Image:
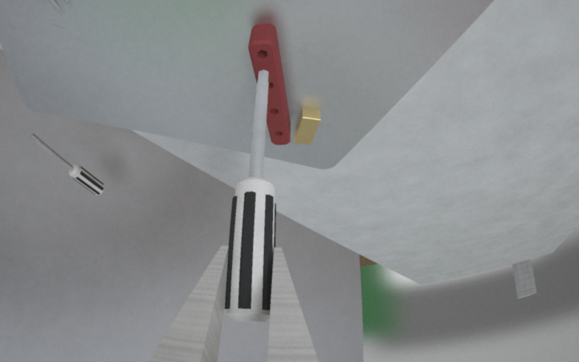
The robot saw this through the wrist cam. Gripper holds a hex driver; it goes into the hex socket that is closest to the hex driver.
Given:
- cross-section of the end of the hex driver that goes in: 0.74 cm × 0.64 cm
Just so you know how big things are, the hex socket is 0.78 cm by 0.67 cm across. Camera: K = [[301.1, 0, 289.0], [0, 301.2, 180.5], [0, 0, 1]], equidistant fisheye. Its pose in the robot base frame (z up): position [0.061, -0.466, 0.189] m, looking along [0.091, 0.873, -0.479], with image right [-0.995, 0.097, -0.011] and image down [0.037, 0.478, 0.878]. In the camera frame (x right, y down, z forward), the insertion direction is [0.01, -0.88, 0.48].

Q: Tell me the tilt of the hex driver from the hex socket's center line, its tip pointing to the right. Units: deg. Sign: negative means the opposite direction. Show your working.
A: Tip at (263, 73)
50 mm back along its center line: (259, 131)
If it were straight, that would be at (258, 131)
The difference has a component of 0.9 px to the right
At about 1.77 px/mm, that's 0.9 / 1.77 = 0.5 mm
Its tail end leans asin(0.5 / 50) = 1° that way, so its tip points to the left
Final answer: -1
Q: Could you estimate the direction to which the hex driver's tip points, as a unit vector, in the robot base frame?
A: [0.01, 0.00, -1.00]
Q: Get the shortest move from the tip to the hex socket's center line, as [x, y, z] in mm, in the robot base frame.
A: [0.4, -8.0, 0.0]
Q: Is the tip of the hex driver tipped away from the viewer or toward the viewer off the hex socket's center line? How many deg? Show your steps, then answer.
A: If it were straight, the hex driver would be seen about 41° from end-on
It's seen about 41° from end-on
Its tail end leans 41 - 41 = 0°
Final answer: 0°
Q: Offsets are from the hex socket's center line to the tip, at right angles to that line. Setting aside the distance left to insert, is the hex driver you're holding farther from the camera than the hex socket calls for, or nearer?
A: Farther
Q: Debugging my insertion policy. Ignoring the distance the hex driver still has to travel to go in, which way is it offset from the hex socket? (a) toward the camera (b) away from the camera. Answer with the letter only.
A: b
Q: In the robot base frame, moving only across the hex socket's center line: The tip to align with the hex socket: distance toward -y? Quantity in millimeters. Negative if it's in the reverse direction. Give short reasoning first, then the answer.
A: Move to the right ≈ -2.4 mm, along [-0.97, 0.24, 0.00]
Move away from the viewer ≈ -7.7 mm, along [0.24, 0.97, 0.00]
y: -2.4 × 0.24 + -7.7 × 0.97 = -8.0 mm
Final answer: 8.0
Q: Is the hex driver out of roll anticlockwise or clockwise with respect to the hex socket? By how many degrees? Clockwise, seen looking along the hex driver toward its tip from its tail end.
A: Can't tell exactly from this view: probably between 24° clockwise and 4° anticlockwise. I'd look again from closer, or from another side.
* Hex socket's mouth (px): (262, 54)
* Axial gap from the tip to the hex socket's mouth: 11.0 mm
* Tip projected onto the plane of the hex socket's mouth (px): (264, 63)
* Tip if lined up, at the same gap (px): (261, 64)
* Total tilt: 1°
